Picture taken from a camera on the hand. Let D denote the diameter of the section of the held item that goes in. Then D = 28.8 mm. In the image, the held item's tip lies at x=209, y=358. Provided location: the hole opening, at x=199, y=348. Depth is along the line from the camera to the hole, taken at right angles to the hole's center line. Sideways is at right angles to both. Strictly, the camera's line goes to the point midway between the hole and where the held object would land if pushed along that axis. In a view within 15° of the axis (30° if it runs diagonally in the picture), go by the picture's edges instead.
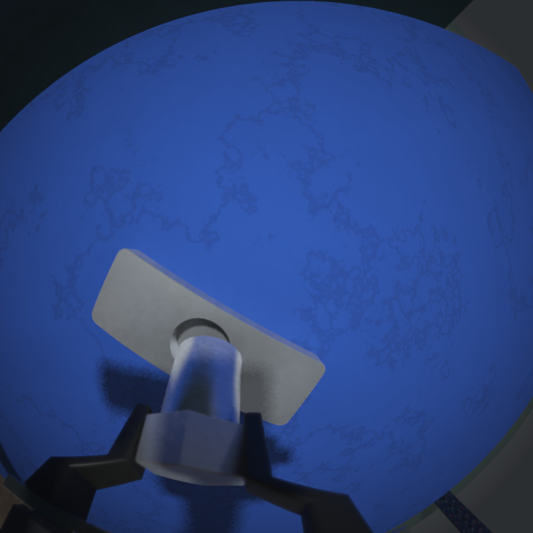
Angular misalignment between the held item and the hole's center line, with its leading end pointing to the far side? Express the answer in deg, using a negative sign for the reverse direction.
-27

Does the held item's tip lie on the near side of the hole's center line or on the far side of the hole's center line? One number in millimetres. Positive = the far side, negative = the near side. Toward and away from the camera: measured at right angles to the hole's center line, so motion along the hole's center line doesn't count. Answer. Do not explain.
-2.6

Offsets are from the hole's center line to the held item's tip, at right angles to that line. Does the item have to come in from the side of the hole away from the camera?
No
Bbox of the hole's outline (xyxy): [170, 318, 230, 375]
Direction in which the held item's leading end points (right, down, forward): [-0.04, -0.48, 0.88]
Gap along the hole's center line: 12.7 mm
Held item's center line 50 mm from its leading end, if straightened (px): x=187, y=430
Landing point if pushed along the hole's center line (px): x=212, y=348
